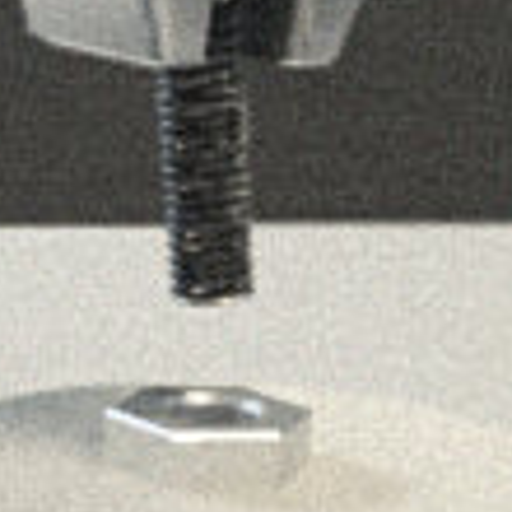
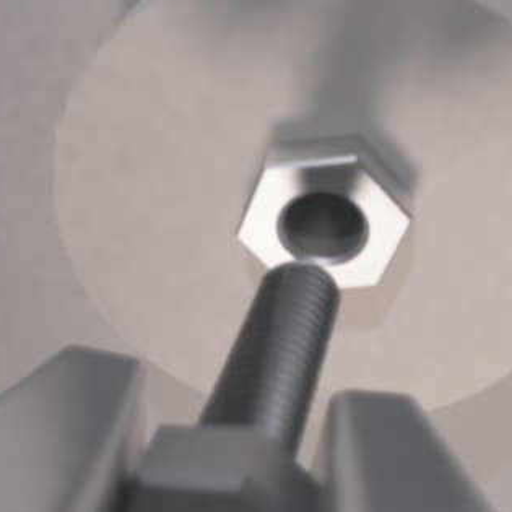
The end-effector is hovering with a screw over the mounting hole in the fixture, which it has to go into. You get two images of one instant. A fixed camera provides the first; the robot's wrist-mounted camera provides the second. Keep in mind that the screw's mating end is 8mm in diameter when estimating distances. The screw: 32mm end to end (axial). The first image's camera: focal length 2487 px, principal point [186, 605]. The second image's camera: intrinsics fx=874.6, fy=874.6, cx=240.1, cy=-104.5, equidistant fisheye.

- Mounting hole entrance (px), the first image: [209, 408]
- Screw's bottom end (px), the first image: [212, 296]
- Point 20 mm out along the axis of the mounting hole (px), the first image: [220, 186]
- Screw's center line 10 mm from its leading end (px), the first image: [206, 184]
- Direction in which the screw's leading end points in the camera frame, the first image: [0.06, 0.93, 0.36]
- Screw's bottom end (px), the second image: [300, 292]
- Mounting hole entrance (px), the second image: [322, 229]
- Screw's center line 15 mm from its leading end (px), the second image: [265, 390]
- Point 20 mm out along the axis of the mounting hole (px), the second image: [298, 356]
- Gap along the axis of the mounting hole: 10.5 mm
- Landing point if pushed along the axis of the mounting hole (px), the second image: [313, 231]
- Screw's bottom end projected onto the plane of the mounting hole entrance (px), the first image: [207, 411]
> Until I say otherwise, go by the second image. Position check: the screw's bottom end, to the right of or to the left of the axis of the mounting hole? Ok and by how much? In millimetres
0.9 mm left
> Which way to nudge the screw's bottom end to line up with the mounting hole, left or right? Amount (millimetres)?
0.9 mm right
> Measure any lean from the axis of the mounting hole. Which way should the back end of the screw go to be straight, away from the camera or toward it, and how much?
Away from the camera, 4 degrees.
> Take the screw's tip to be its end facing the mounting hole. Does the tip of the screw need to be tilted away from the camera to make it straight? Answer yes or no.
no
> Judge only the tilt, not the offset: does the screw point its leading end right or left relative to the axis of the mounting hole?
Right
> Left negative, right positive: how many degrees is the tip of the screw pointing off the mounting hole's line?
4°
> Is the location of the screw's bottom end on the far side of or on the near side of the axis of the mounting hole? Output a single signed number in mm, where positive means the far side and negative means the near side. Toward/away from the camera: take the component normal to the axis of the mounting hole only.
+0.4
